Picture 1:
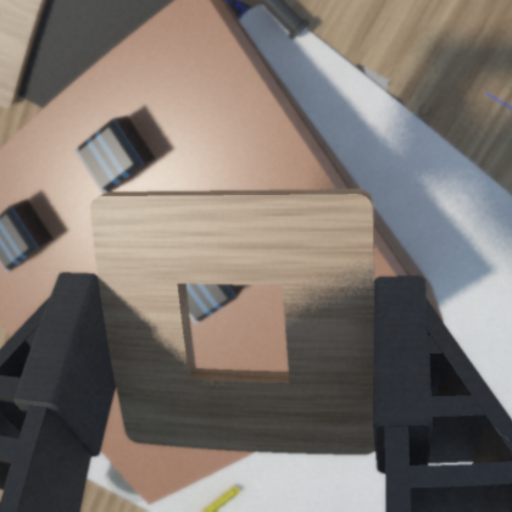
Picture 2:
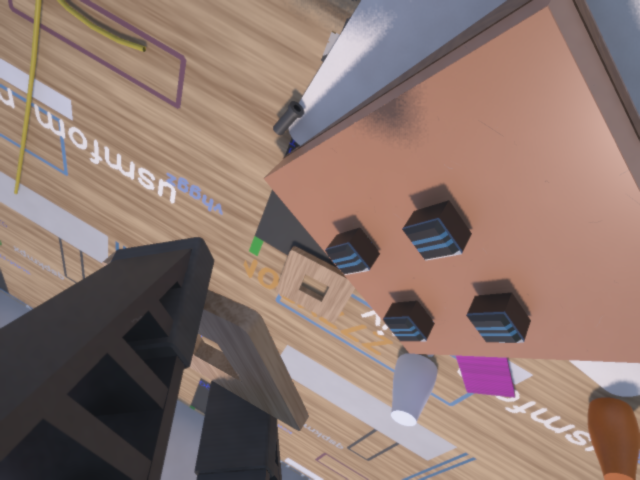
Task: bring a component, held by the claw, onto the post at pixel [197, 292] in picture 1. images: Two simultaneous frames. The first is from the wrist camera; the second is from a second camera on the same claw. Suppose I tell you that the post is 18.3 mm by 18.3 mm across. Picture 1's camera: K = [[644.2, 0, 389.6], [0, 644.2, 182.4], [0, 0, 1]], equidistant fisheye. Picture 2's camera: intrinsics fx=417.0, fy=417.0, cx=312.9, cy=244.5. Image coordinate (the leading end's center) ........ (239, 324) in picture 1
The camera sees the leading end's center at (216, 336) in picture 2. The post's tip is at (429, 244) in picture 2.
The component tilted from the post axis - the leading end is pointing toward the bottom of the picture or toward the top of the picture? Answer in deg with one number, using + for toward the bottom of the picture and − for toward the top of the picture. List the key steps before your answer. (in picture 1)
Leading end at (239, 324)
10 mm back along its center line: (226, 347)
If it were straight, that would be at (226, 347)
The difference has a component of 0.0 px toward the bottom of the picture
At about 5.4 px/mm, that's 0.0 / 5.4 = 0.0 mm
Its back end leans asin(0.0 / 10) = 0° that way
=> 0
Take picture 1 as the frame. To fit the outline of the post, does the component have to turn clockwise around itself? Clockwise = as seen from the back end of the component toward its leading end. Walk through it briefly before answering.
Across its leading end, its midline runs from (115, 319) to (375, 325)
Matched to the post, that would run from (143, 383) to (351, 253)
So it's rolled about 33° clockwise
=> No
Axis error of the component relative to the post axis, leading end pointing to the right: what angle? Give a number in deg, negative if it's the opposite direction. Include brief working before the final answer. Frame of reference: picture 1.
Leading end at (239, 324)
10 mm back along its center line: (226, 347)
If it were straight, that would be at (226, 347)
The difference has a component of 0.0 px to the left
At about 5.73 px/mm, that's 0.0 / 5.73 = 0.0 mm
Its back end leans asin(0.0 / 10) = 0° that way
=> 0
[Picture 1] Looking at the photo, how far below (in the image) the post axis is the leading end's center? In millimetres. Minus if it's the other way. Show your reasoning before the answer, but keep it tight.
Leading end at (239, 324), post at (197, 292)
Gap along the axis ≈ 85.3 mm
Pushed straight on, it lands at (302, 216)
Its miss has a component of 78.0 px toward the top of the picture
Scale that way ≈ 3.03 px/mm
Offset = 78.0 / 3.03 = 25.7 mm
=> -25.7
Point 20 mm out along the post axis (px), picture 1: (179, 314)
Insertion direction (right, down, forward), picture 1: [0.01, -0.18, 0.98]
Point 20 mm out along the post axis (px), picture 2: (409, 279)
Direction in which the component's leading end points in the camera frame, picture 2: [0.53, -0.66, 0.54]
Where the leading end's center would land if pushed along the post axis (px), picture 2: (363, 160)
